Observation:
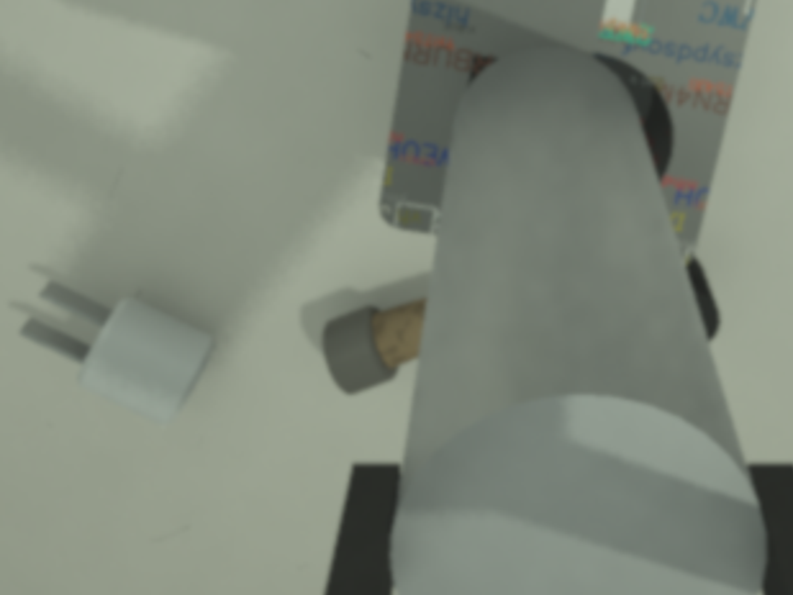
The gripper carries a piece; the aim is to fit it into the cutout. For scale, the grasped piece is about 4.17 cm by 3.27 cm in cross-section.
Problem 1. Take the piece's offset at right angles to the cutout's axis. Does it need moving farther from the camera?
Yes.

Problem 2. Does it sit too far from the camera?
No.

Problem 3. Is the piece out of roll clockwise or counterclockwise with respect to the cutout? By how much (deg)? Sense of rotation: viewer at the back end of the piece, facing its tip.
10 deg counterclockwise

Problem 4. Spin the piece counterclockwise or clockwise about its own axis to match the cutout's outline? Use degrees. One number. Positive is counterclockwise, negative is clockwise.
-10

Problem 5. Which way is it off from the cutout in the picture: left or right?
Left

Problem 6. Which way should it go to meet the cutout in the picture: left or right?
Right

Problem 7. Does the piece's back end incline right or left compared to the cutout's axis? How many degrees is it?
1 deg left

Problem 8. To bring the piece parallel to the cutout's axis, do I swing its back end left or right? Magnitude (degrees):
1 deg right

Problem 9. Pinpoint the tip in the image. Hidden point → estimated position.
[546, 135]

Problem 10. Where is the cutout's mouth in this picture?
[580, 141]

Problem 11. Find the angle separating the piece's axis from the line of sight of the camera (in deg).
22

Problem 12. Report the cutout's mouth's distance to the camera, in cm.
24.5 cm

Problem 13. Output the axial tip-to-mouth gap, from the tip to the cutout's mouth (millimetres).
2.3

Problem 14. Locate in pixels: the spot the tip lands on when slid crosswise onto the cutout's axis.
[581, 144]

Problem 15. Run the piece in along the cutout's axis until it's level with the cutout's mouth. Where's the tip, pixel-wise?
[545, 132]

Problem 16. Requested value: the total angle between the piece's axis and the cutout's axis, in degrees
1
